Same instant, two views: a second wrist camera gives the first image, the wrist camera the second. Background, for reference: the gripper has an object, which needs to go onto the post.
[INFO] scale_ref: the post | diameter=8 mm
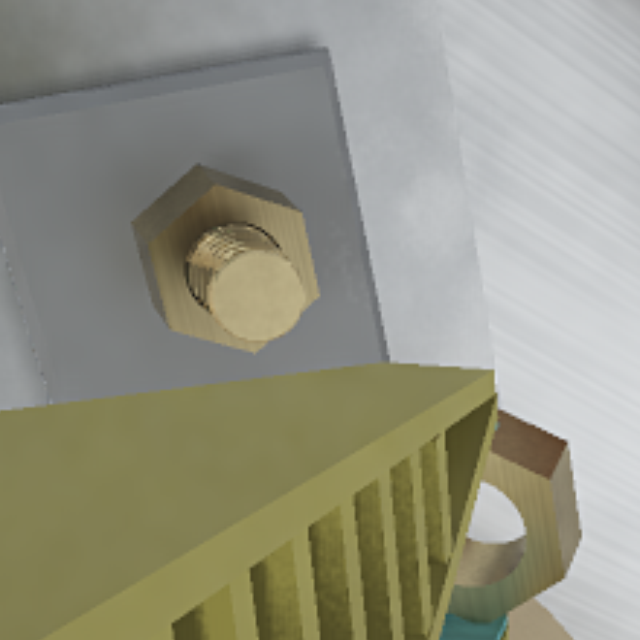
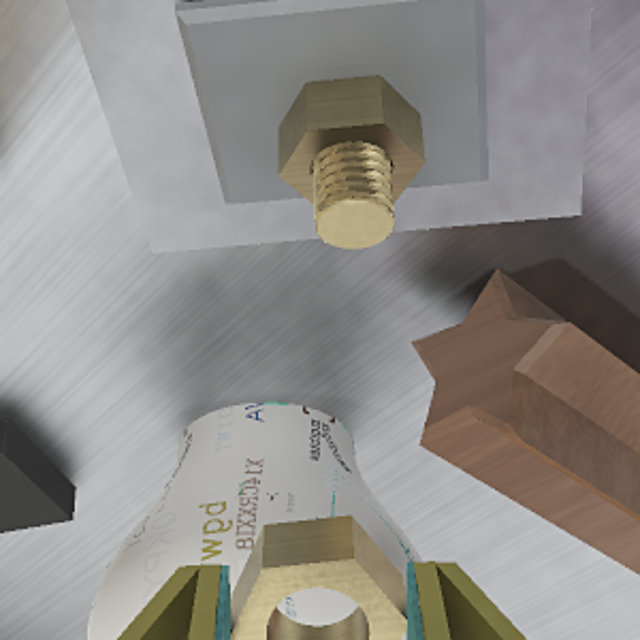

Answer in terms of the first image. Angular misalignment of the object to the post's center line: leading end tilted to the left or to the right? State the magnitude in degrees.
33° right
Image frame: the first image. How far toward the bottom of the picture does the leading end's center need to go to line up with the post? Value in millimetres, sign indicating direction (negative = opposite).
-5.0
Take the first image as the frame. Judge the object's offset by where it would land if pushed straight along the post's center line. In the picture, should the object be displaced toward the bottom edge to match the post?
No
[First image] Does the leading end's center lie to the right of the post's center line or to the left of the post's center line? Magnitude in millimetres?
6.8 mm right
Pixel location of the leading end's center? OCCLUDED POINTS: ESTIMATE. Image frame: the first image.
[487, 490]
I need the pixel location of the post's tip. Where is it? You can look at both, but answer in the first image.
[258, 297]
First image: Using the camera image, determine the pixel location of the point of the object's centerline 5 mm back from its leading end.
[471, 521]
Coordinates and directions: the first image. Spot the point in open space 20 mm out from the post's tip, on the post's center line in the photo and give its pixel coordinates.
[330, 382]
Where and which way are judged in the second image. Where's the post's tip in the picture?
[354, 226]
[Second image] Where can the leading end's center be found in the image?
[317, 583]
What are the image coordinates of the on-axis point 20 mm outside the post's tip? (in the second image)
[365, 407]
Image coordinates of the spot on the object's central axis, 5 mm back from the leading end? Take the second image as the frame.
[317, 619]
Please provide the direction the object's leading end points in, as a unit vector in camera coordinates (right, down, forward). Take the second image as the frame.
[0.01, -0.29, 0.96]
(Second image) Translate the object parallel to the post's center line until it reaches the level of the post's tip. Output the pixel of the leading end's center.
[308, 270]
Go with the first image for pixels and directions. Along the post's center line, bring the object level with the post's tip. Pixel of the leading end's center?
[350, 340]
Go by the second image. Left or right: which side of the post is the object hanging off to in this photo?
left
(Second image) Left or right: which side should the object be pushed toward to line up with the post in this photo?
right
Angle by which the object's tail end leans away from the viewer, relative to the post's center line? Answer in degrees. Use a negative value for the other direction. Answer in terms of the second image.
-33
